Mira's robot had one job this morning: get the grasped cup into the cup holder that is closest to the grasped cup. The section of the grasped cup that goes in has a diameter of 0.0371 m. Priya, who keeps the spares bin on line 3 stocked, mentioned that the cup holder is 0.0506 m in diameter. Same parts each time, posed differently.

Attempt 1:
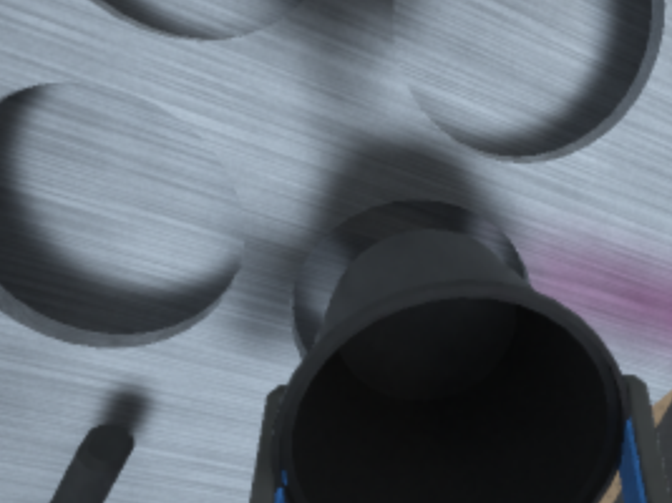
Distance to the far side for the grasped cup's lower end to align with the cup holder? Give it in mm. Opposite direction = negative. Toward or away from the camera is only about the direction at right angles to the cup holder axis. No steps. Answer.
+4.0
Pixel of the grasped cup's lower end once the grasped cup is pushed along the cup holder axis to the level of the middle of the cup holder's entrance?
x=420, y=296

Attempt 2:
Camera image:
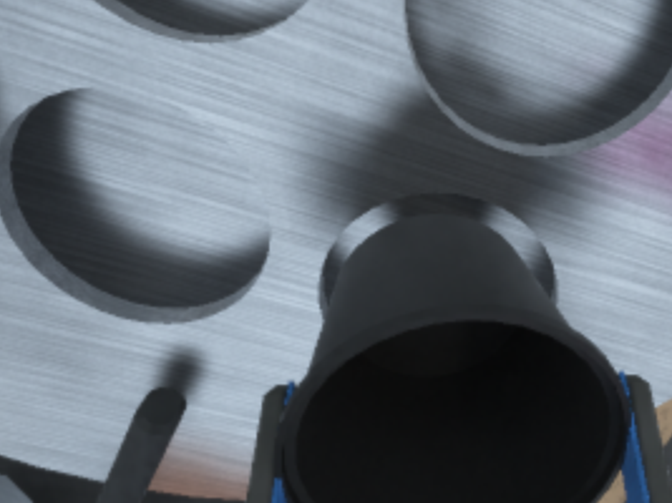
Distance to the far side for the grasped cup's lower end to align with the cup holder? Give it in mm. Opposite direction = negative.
+8.1
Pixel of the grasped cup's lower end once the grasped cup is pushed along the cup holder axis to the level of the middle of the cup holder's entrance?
x=434, y=268

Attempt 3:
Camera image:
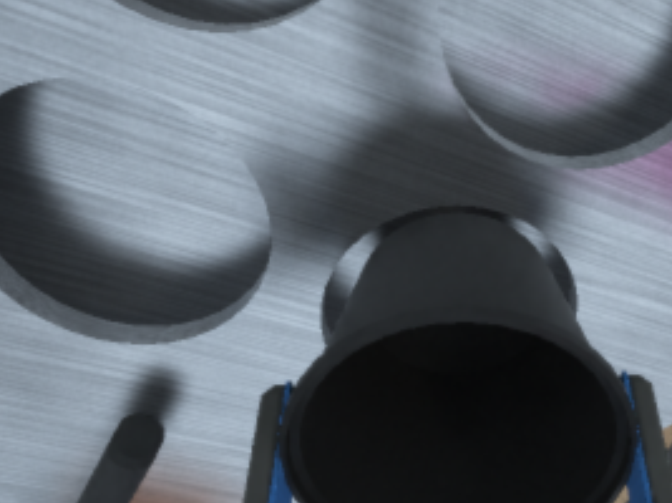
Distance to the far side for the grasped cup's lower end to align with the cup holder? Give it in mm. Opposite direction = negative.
+5.9
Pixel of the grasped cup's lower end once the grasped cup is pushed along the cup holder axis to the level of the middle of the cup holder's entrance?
x=455, y=295

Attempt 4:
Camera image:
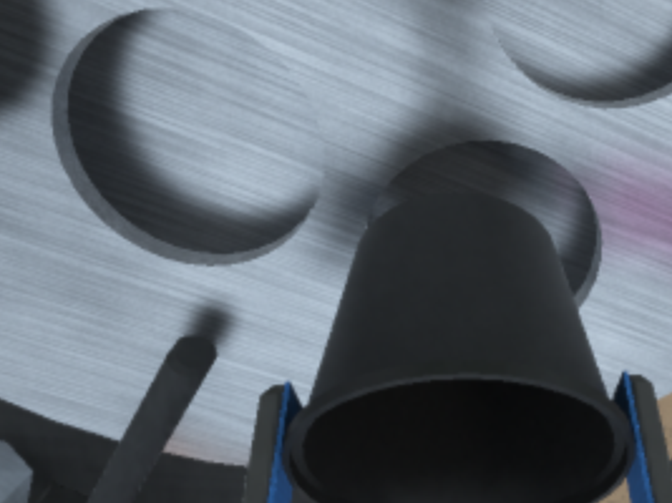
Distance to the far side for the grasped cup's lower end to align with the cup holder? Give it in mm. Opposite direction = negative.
+6.5
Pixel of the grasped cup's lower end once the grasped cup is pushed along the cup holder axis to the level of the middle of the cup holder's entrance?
x=455, y=230

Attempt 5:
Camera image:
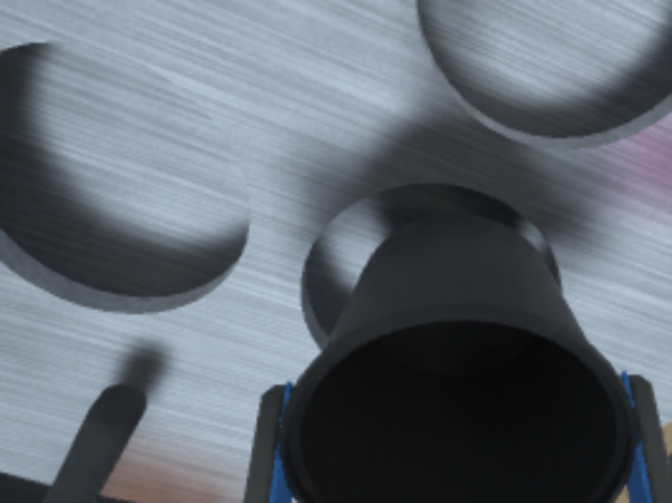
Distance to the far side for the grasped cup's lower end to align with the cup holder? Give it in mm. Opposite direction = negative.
+1.8
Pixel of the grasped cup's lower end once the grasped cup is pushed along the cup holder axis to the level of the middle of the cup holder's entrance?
x=455, y=295

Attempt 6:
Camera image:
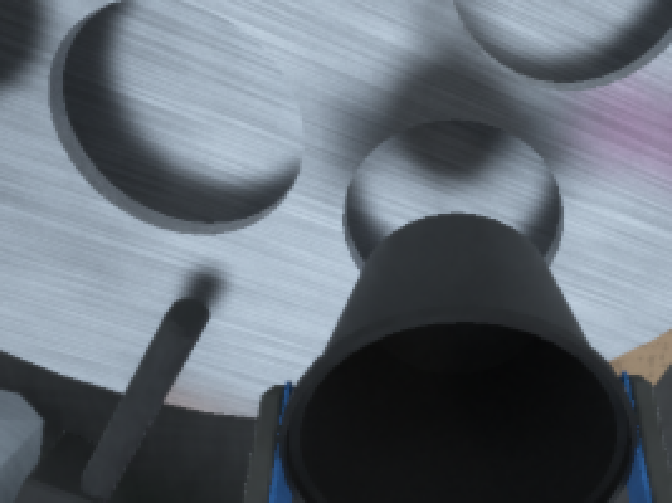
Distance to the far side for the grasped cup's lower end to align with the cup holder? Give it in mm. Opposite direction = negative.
0.0
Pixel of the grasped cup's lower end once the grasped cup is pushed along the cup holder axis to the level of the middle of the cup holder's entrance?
x=454, y=226

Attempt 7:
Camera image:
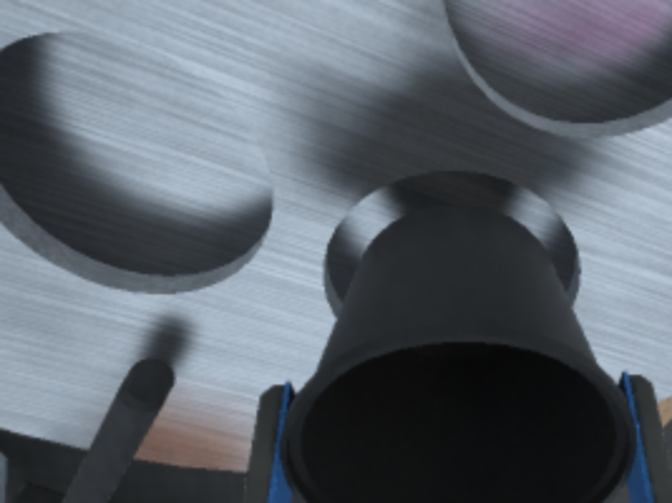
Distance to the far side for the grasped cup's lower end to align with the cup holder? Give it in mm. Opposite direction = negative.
+3.0
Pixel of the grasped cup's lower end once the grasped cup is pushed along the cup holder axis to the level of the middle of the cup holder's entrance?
x=455, y=272

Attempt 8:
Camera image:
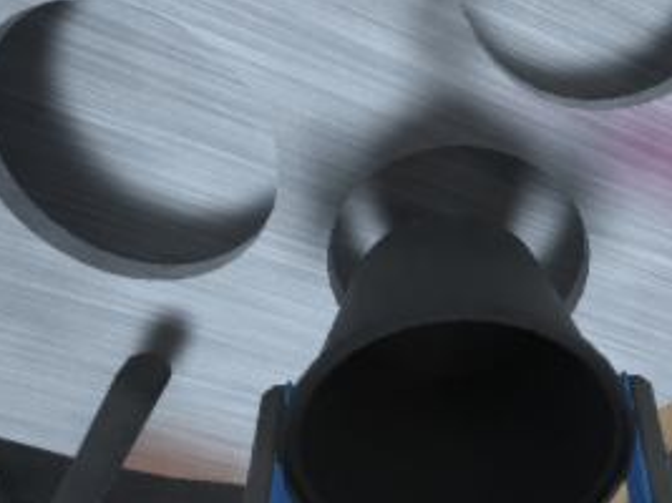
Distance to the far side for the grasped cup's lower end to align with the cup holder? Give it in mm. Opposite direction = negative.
-4.2
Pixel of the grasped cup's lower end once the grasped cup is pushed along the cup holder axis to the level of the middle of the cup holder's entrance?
x=448, y=288
